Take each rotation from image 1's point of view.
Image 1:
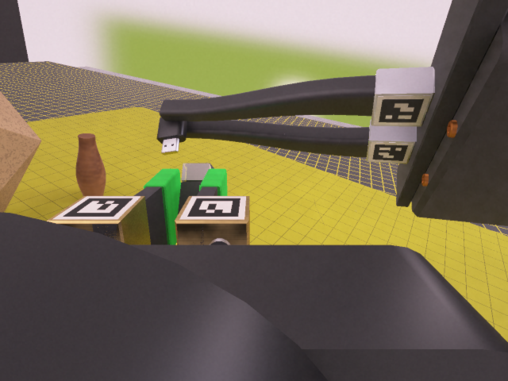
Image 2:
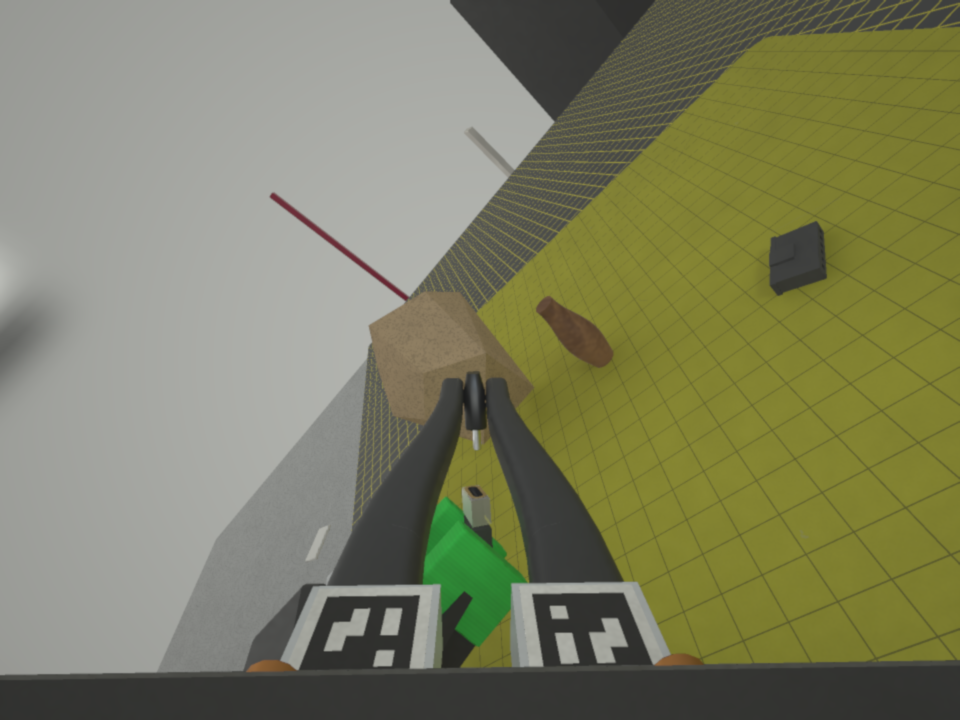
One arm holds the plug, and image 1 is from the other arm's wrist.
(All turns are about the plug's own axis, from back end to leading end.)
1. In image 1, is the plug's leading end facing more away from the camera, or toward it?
Toward
